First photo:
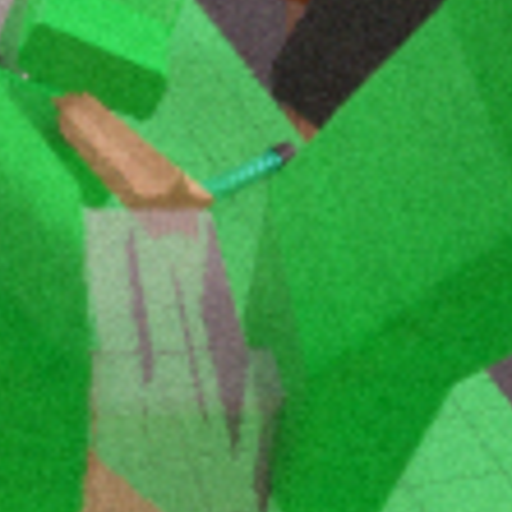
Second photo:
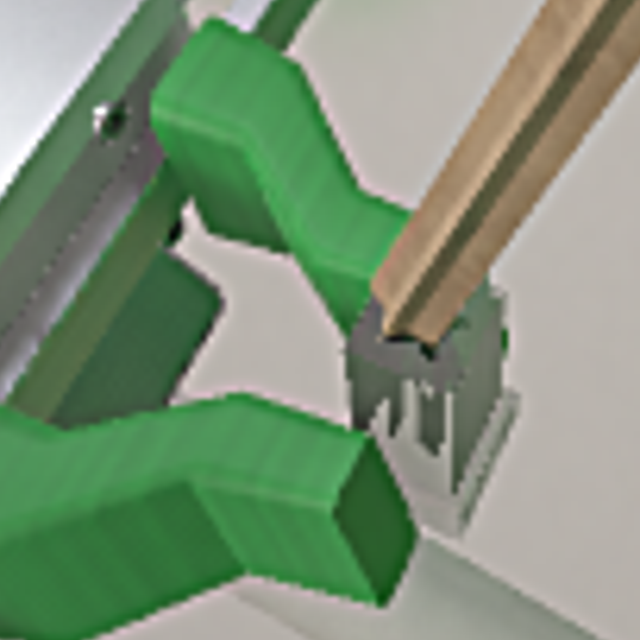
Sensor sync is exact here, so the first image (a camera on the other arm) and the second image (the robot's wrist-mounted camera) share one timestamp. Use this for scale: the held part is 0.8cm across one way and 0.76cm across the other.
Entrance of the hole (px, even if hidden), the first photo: [144, 261]
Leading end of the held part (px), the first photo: [178, 210]
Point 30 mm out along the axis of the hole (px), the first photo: [122, 129]
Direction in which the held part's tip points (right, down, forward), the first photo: [0.12, 0.35, -0.93]
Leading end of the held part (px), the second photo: [409, 306]
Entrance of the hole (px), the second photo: [425, 318]
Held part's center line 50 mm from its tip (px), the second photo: [607, 11]
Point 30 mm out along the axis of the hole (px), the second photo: [419, 155]
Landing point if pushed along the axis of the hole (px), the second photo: [412, 365]
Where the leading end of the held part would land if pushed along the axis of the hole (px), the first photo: [191, 270]
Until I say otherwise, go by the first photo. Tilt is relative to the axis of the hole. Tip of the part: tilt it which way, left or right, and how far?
9° to the left
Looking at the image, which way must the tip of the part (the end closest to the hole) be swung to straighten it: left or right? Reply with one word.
left
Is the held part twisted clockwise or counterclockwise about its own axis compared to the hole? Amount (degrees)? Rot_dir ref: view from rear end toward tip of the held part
Counterclockwise, 23°
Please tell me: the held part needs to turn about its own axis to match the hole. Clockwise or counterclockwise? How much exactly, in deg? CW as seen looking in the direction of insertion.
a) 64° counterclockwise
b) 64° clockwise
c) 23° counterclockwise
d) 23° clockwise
d
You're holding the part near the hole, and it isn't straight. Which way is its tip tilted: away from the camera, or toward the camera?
toward
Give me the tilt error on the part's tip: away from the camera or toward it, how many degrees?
Toward the camera, 15°
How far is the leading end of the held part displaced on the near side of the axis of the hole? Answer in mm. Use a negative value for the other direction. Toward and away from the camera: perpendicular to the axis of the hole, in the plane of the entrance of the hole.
-2.1
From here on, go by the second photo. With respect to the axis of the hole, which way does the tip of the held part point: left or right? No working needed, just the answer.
Left
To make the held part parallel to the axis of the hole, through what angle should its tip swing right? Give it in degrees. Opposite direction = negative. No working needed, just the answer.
17
